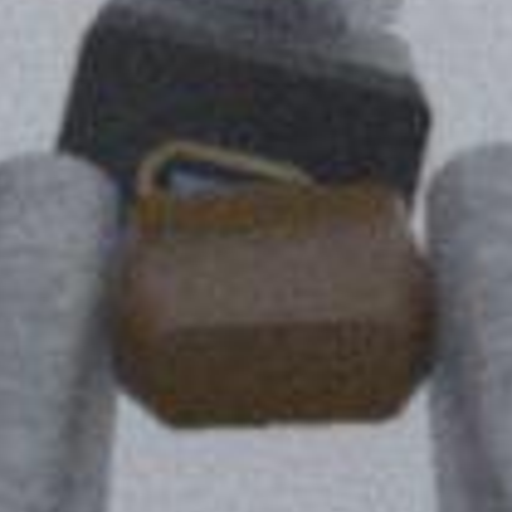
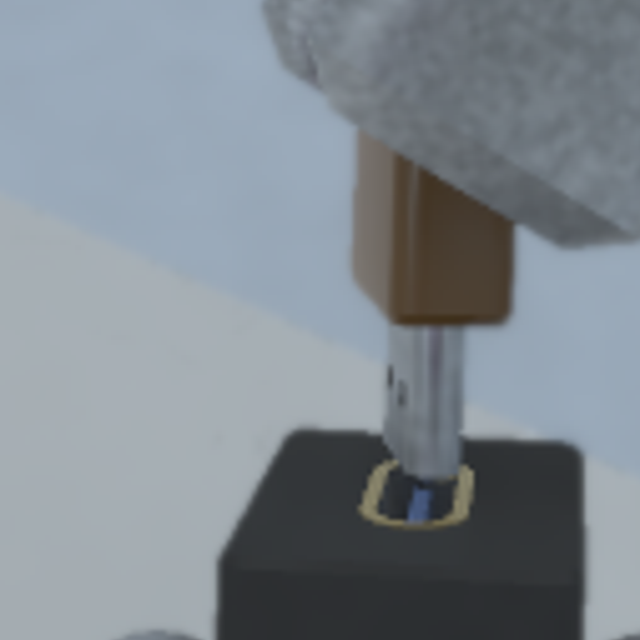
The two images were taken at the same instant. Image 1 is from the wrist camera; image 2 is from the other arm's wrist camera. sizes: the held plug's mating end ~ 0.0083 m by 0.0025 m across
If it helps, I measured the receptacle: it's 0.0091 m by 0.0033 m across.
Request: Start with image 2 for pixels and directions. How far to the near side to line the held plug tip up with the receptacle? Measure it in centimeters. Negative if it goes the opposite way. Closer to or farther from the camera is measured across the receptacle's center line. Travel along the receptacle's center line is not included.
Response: 0.18

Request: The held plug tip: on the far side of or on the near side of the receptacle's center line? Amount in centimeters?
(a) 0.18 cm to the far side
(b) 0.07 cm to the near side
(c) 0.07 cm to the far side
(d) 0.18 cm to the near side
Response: a

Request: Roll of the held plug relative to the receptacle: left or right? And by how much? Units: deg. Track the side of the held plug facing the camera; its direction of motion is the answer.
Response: 14 deg right

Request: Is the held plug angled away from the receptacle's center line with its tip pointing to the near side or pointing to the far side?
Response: near side

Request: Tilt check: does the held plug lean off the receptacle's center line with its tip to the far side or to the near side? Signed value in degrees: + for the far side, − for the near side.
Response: -2
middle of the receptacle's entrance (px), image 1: (230, 197)
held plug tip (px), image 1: (262, 206)
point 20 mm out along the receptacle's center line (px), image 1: (218, 300)
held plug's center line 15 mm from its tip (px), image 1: (270, 284)
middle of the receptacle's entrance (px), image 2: (419, 492)
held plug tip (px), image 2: (420, 460)
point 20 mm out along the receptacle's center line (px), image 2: (436, 37)
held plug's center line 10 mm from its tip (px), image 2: (429, 235)
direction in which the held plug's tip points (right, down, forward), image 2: [-0.04, 1.00, -0.07]
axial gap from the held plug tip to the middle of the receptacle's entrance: 0.09 cm
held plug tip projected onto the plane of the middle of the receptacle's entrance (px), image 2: (419, 480)
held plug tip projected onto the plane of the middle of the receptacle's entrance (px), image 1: (262, 202)
